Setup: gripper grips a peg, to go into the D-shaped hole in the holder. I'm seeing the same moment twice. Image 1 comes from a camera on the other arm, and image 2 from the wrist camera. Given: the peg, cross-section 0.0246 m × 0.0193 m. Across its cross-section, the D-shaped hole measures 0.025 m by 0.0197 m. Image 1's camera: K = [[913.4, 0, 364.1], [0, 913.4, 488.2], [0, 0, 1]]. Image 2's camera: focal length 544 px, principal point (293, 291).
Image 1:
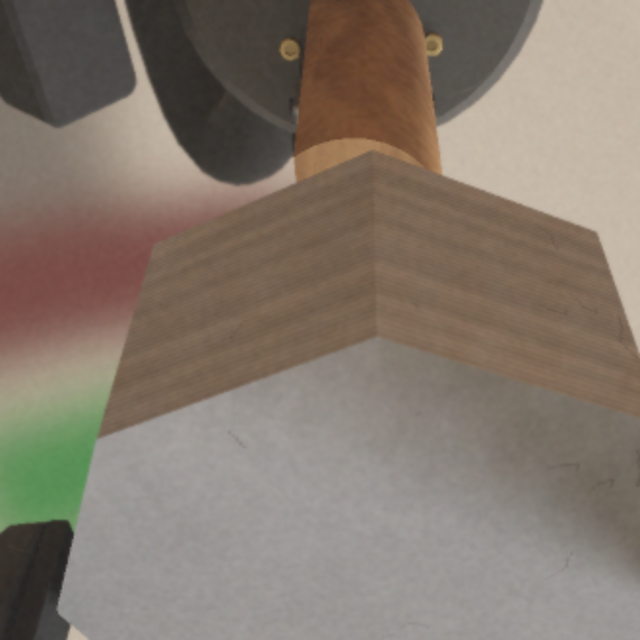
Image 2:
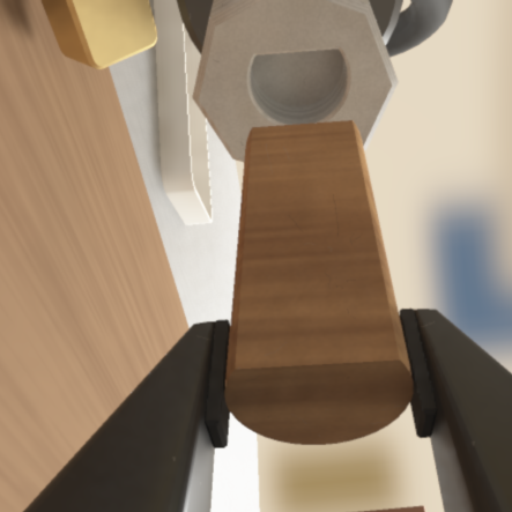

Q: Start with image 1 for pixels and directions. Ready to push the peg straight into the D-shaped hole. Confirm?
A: Yes. It's lined up and straight, so slide it straight in.
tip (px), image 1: (354, 230)
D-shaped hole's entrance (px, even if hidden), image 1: (351, 404)
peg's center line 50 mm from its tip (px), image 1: (355, 74)
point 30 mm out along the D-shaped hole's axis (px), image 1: (352, 249)
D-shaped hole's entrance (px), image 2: (298, 82)
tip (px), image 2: (304, 154)
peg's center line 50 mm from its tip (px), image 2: (315, 337)
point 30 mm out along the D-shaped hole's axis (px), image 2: (302, 142)
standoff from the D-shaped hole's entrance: 34.9 mm
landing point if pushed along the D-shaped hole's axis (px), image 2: (299, 82)
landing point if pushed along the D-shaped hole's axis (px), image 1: (352, 405)
